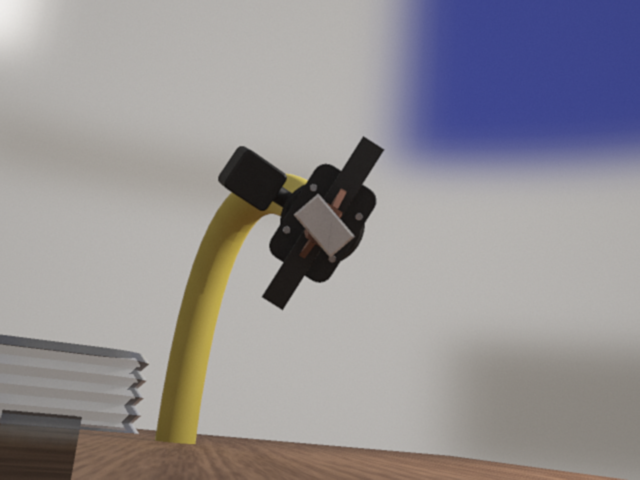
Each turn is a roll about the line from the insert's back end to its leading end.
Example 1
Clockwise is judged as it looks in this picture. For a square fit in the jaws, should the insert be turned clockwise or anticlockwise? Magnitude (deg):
anticlockwise, 17.2 degrees
